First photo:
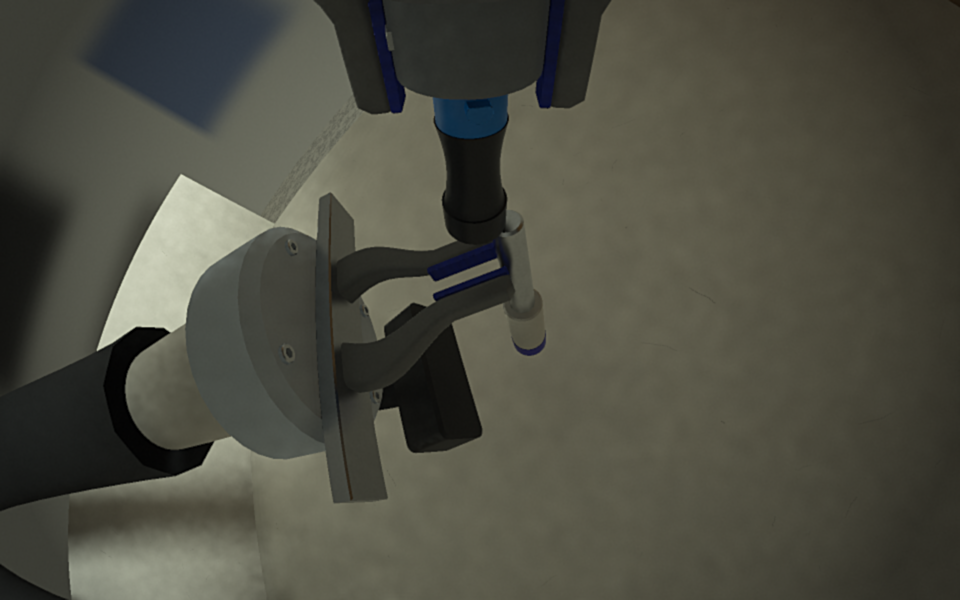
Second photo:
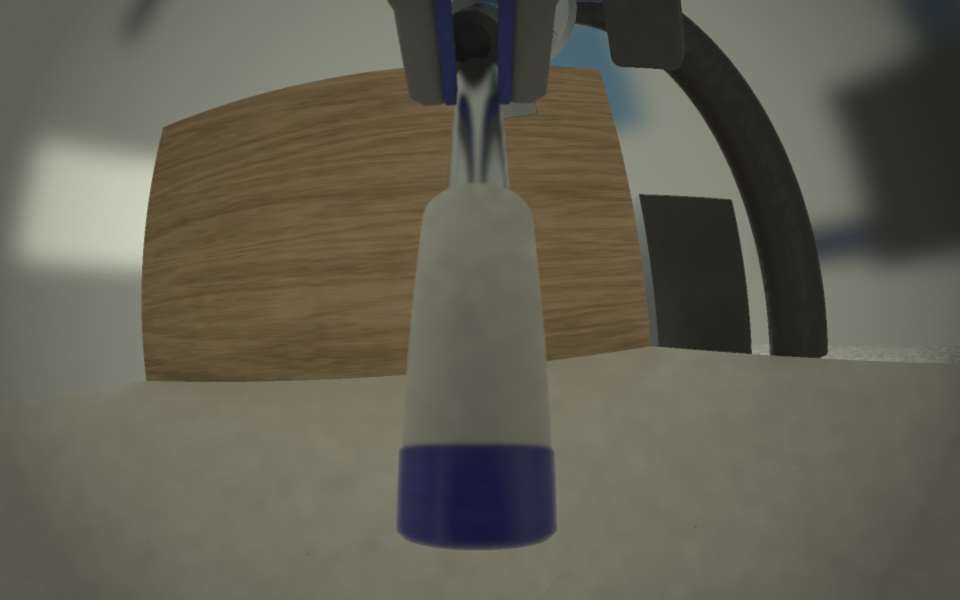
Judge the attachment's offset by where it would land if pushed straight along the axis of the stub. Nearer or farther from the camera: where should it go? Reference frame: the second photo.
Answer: farther
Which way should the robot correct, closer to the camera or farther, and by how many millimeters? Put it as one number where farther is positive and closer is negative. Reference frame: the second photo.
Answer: +6.7 mm
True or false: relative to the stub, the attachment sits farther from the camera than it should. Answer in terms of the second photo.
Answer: False
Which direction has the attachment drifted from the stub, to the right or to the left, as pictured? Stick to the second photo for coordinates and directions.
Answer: It has drifted to the left.
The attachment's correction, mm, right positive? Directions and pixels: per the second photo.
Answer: 2.3 mm
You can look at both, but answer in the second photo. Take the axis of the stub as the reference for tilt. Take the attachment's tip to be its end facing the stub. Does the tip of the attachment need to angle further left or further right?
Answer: Further right
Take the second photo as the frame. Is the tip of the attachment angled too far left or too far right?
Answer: Too far left
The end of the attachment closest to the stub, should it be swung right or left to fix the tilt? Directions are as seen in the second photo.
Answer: It should be swung right.
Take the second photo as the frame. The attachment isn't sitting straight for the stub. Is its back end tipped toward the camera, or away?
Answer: Away
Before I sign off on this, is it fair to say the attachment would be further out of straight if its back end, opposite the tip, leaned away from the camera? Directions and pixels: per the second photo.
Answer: Yes
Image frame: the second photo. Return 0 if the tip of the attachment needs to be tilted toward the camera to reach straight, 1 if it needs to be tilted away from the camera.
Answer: 1
